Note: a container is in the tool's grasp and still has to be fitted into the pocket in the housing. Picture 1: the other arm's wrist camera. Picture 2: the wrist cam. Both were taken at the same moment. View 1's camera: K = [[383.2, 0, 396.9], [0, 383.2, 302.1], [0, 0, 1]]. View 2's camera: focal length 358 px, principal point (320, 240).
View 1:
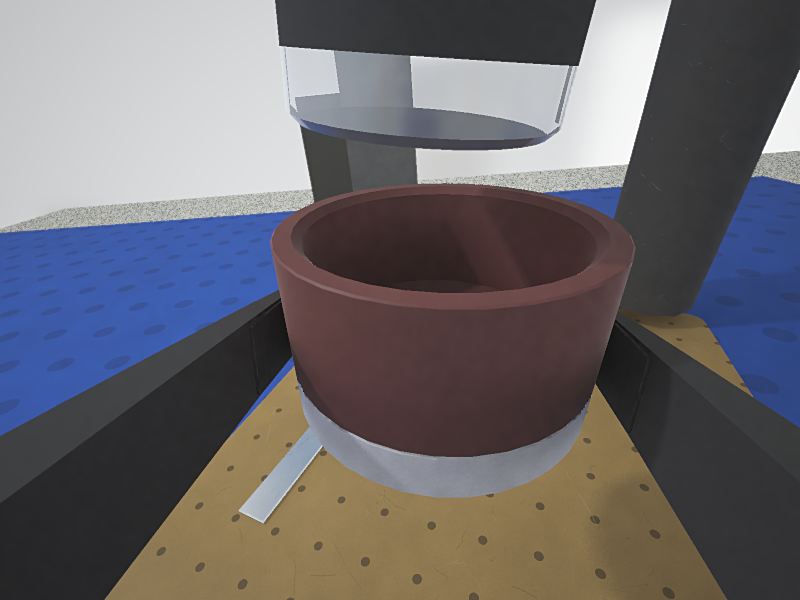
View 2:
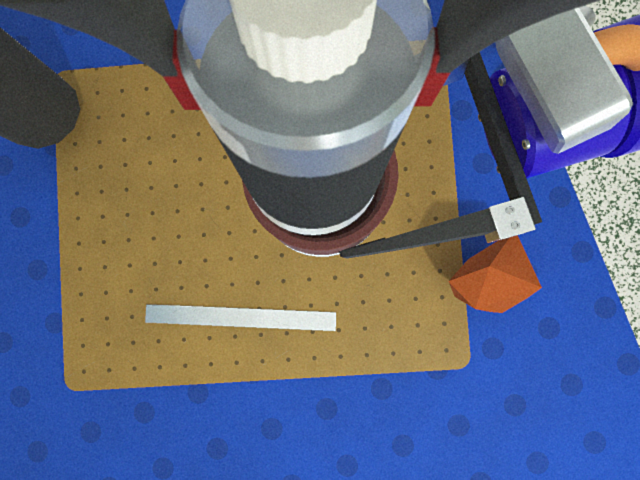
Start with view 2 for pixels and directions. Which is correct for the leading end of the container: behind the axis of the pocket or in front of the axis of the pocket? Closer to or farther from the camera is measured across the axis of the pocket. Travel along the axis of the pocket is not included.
In front
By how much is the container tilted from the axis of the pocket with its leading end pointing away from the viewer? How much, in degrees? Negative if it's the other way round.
-5.3
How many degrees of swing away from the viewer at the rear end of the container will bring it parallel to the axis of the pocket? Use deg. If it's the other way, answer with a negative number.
-5.3
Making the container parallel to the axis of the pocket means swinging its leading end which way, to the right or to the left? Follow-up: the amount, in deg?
2.0° right
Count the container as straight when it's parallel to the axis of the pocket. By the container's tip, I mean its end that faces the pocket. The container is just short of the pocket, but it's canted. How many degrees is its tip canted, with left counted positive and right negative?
+2.0°
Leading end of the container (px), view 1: (421, 123)
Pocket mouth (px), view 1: (444, 221)
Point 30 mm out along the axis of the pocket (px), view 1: (449, 73)
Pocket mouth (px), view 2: (319, 172)
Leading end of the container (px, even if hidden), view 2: (313, 173)
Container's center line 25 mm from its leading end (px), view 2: (311, 147)
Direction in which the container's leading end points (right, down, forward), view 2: [0.00, 0.21, 0.98]
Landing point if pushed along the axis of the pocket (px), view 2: (314, 185)
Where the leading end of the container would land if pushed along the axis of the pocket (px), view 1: (421, 215)
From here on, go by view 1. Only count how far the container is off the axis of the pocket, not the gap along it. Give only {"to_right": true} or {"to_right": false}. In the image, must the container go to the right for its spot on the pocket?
{"to_right": true}
